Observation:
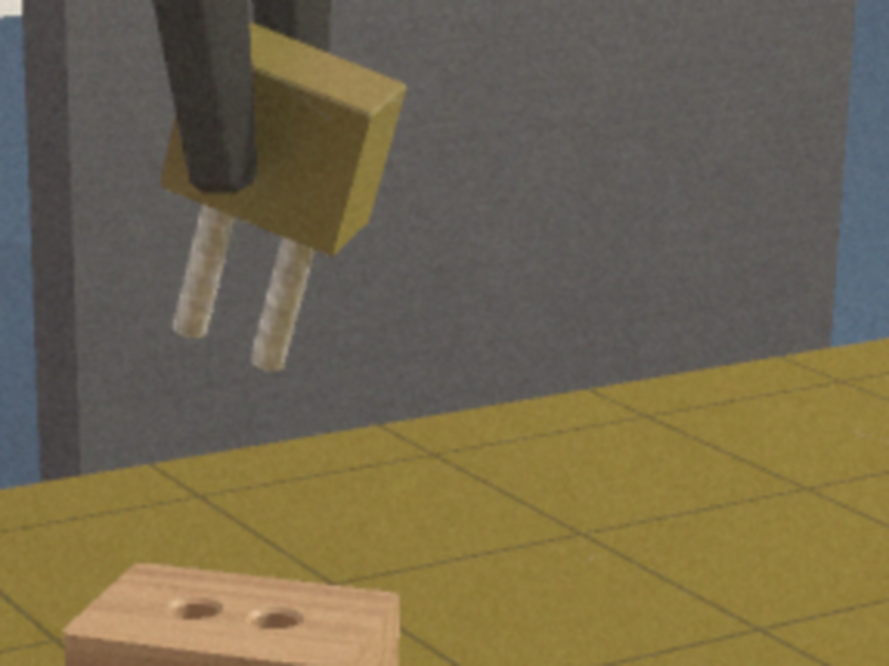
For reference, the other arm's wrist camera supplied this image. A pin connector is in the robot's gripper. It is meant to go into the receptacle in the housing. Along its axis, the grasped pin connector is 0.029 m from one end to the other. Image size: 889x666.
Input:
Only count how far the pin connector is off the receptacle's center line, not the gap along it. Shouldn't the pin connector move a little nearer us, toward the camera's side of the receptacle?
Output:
Yes
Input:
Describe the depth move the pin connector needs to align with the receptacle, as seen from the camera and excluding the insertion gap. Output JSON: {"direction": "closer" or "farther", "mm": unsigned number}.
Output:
{"direction": "closer", "mm": 4.6}
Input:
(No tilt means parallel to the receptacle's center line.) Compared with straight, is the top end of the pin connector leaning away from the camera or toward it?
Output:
Toward
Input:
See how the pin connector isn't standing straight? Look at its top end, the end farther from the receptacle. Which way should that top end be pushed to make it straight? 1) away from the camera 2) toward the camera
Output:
1
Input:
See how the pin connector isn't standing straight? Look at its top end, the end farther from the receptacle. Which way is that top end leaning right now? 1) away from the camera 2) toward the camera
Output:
2
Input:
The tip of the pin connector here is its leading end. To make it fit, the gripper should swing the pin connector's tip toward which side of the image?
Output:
Right
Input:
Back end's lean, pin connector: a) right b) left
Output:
a
